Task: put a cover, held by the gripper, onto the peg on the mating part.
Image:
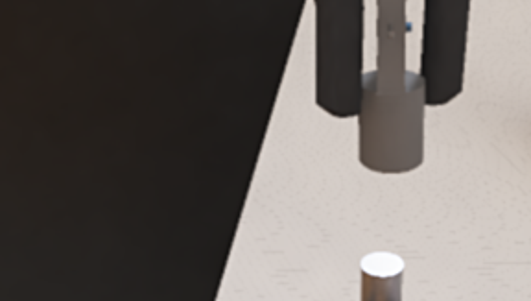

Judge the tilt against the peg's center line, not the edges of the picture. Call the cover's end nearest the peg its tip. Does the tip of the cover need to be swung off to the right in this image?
No.

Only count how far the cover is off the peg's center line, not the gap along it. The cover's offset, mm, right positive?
1.1 mm

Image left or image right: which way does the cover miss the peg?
Image right

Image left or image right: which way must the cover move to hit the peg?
Image left

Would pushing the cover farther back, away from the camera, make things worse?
Yes
